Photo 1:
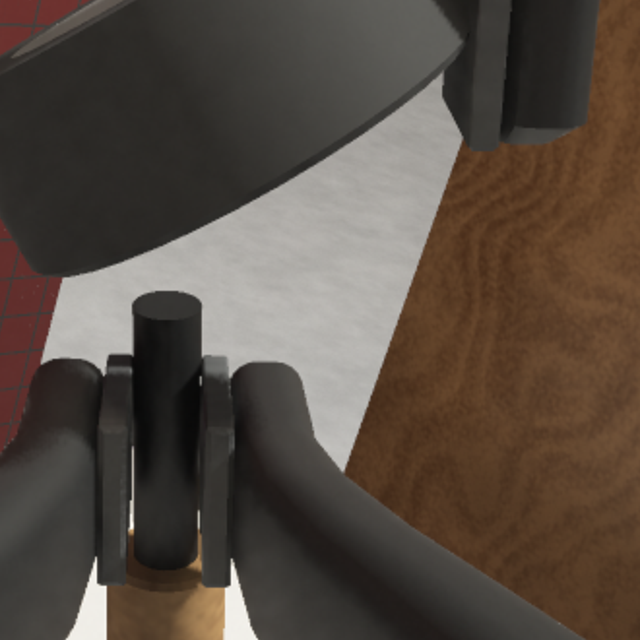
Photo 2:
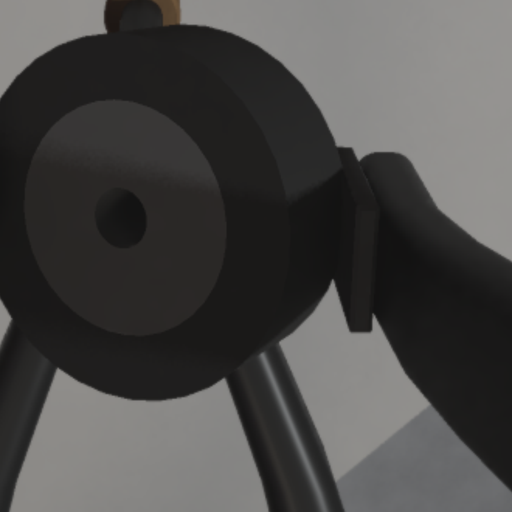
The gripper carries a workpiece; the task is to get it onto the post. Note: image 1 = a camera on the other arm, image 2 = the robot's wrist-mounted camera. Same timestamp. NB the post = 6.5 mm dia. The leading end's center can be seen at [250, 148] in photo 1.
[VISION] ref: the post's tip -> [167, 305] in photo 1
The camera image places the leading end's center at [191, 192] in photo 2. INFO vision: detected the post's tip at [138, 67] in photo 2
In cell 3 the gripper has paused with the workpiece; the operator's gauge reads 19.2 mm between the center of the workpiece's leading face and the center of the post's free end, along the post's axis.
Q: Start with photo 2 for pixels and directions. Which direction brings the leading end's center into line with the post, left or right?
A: Left
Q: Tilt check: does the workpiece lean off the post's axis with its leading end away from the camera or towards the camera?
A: Away
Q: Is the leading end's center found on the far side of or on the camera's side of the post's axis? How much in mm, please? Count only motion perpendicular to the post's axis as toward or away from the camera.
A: 10.2 mm to the far side
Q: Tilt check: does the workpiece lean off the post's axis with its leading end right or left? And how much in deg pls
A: 30° right
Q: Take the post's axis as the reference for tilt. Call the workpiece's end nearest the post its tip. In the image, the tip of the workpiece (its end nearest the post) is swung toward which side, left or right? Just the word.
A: right
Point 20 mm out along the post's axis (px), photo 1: [168, 99]
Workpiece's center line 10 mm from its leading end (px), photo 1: [190, 42]
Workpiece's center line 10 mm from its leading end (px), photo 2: [149, 207]
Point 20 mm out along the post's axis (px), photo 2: [134, 114]
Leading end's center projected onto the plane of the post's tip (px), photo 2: [188, 139]
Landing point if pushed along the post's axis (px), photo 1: [245, 355]
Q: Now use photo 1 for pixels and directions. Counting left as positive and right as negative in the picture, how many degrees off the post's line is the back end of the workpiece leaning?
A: 30°
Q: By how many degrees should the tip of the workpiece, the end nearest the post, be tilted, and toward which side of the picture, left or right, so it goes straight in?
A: 30° to the left
